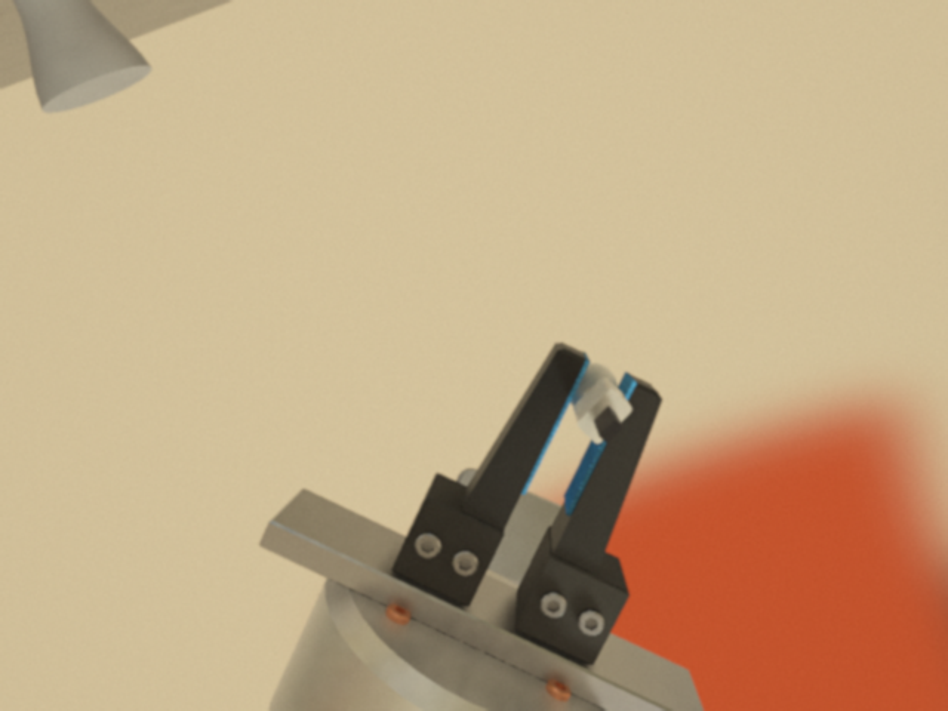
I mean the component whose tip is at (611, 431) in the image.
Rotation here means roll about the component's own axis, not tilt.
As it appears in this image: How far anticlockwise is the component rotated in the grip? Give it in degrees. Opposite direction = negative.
-18
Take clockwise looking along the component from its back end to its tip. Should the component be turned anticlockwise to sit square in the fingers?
No
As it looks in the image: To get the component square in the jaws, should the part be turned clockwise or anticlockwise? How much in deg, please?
Anticlockwise, 18 deg
